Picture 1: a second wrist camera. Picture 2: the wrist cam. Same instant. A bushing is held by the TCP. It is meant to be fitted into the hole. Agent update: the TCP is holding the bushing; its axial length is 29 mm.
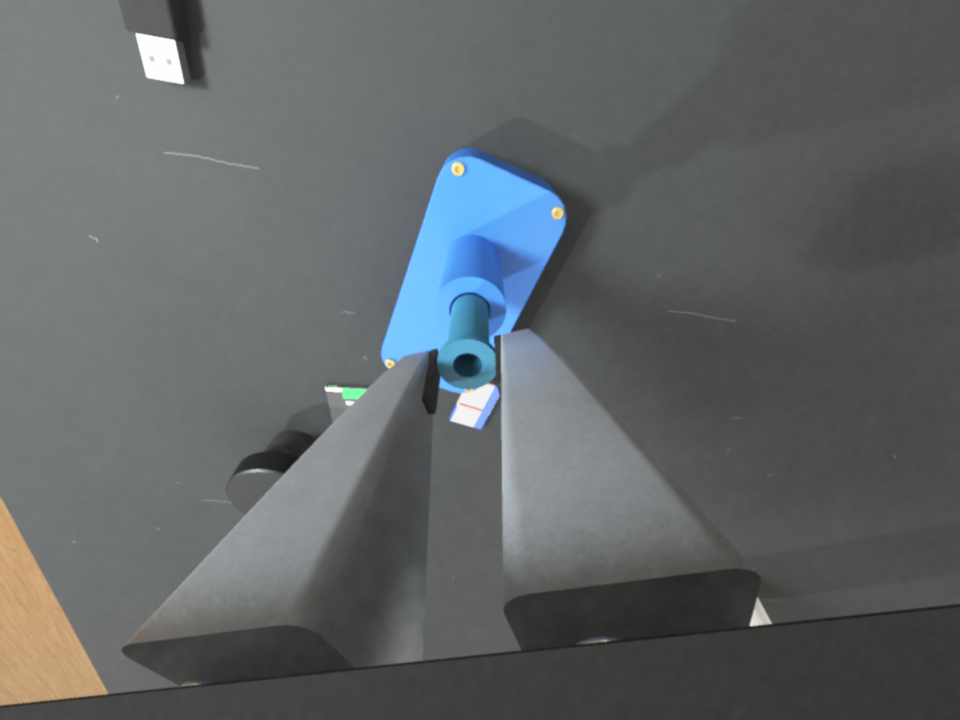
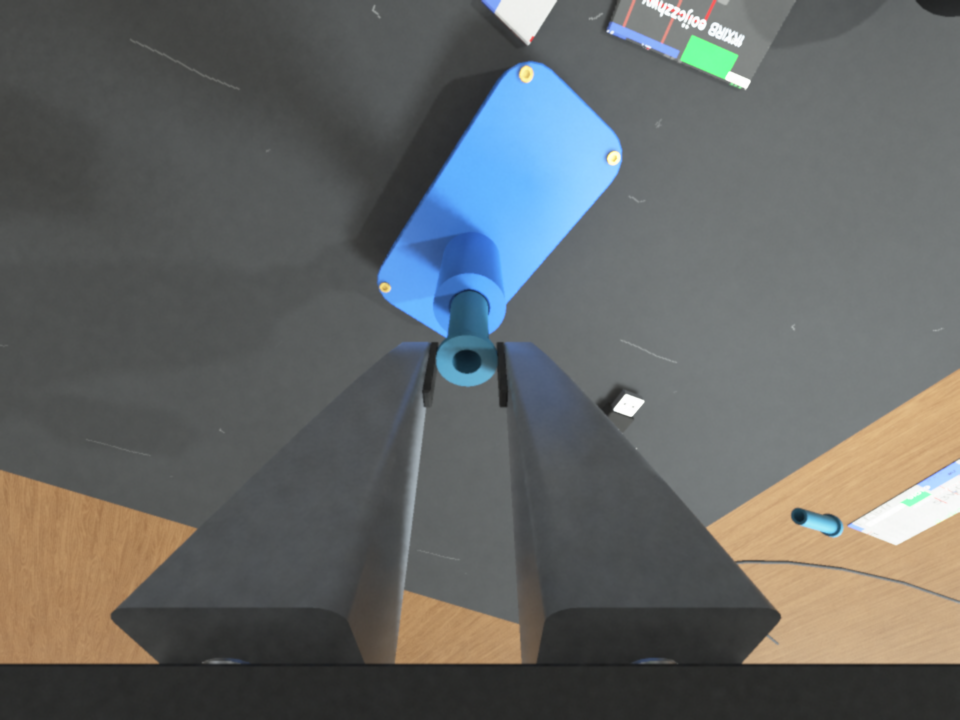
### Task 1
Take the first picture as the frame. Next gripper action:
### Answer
It's lined up and straight, so push it straight in.
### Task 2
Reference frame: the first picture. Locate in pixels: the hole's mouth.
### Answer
[470, 310]
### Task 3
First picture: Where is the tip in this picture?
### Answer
[469, 311]
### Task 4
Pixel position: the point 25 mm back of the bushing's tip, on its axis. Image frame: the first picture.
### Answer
[467, 357]
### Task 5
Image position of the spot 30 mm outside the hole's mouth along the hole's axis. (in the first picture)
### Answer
[467, 368]
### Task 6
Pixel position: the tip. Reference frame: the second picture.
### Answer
[469, 308]
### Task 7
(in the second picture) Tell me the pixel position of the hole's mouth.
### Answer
[469, 307]
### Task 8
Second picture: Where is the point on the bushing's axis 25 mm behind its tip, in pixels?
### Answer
[467, 353]
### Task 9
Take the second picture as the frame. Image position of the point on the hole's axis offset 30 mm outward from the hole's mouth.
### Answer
[466, 365]
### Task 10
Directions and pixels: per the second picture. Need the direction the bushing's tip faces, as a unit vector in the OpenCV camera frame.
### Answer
[0.00, -0.56, 0.83]
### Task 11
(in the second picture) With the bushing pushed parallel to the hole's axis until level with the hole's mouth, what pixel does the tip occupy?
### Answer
[469, 307]
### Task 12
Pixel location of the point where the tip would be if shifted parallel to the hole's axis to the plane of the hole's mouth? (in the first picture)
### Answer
[469, 311]
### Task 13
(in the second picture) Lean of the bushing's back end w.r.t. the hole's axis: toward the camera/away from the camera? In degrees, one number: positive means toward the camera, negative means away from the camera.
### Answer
0
